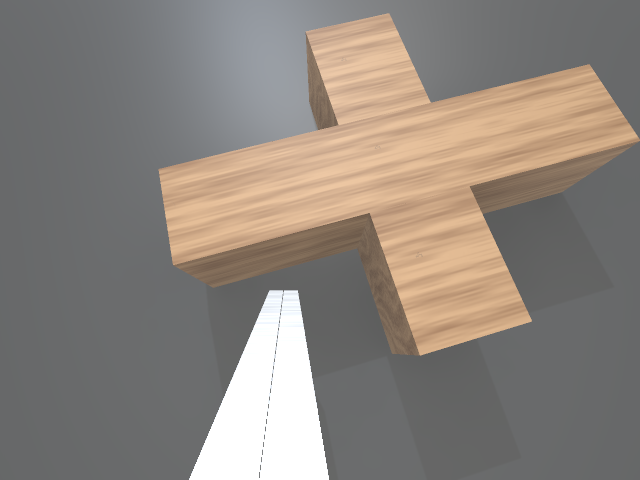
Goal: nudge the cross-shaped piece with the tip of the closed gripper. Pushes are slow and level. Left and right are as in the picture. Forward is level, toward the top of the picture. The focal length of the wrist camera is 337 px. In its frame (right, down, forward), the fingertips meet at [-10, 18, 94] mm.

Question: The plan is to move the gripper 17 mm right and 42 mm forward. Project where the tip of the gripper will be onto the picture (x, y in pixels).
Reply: [345, 172]

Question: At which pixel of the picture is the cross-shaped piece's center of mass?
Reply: [390, 182]

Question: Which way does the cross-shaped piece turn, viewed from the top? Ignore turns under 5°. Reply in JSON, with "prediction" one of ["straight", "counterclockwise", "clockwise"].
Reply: {"prediction": "clockwise"}
